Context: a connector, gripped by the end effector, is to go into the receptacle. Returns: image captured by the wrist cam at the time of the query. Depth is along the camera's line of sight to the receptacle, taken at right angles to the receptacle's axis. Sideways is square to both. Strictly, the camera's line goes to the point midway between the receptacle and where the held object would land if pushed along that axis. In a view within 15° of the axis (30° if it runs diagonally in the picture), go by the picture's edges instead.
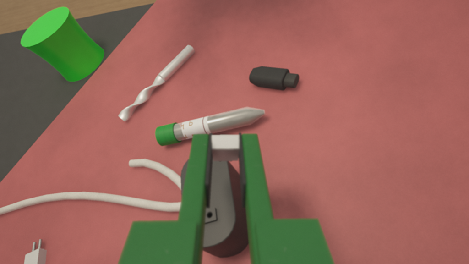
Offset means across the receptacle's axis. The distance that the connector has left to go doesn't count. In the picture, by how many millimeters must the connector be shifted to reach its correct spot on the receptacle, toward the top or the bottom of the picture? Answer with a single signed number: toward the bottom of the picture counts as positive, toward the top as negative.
+26.4 mm
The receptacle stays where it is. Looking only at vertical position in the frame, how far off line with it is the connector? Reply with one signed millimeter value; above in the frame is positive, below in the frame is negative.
+26.4 mm
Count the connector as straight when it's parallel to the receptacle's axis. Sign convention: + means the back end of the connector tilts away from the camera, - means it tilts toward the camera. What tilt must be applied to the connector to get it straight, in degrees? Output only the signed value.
+23
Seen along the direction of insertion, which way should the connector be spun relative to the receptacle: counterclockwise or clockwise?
It should be spun counterclockwise.
